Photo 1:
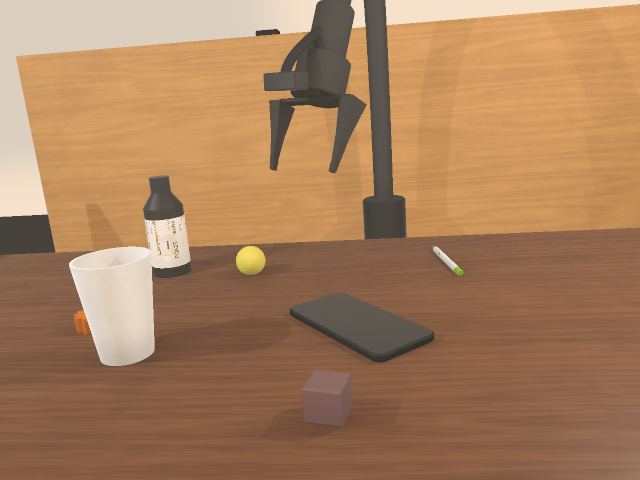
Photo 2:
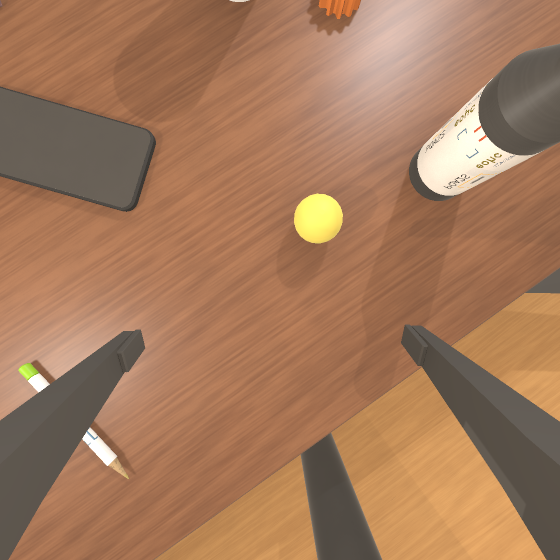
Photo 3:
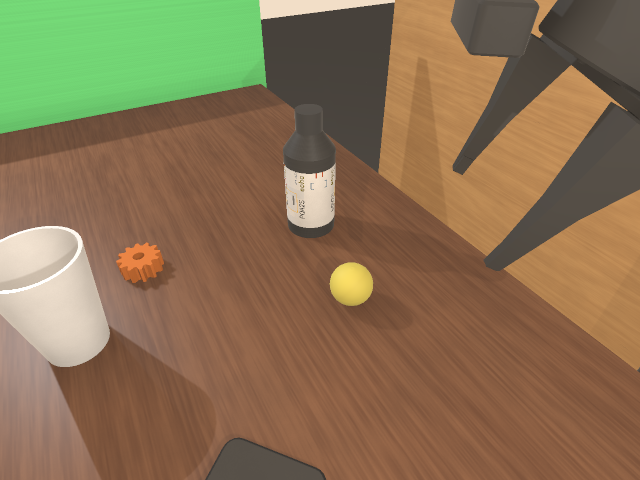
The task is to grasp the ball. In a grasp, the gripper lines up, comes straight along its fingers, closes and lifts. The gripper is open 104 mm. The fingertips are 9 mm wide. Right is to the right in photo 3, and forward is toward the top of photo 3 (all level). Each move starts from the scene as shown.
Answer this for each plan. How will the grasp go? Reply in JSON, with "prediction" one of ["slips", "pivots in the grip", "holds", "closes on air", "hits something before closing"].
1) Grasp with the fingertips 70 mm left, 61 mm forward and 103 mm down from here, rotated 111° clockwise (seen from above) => {"prediction": "slips"}
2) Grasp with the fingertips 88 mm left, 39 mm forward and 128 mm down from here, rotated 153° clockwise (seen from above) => {"prediction": "slips"}
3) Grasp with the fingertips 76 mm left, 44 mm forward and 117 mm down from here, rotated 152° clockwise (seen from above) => {"prediction": "holds"}
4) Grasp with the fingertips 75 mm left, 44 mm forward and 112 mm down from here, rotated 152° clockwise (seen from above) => {"prediction": "holds"}
